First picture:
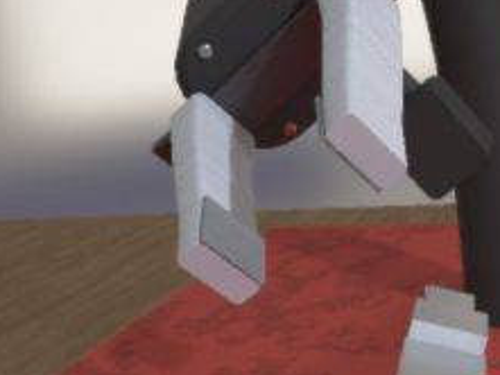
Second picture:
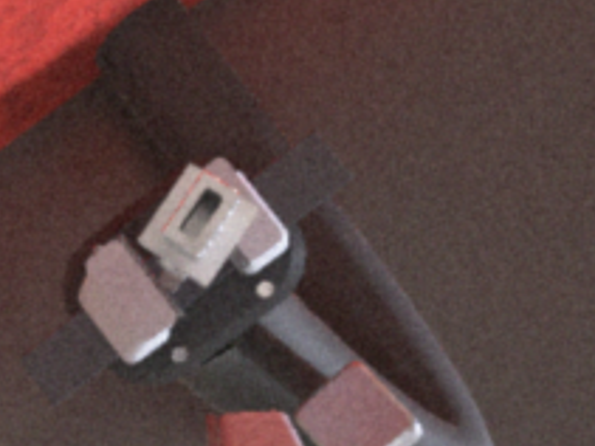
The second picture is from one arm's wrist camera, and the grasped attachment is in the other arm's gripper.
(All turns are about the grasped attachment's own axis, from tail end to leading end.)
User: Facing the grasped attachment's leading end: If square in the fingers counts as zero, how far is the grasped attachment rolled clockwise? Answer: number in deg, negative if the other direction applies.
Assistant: -18
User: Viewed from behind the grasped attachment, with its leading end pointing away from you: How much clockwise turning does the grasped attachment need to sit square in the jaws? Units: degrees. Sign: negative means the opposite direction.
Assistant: -18
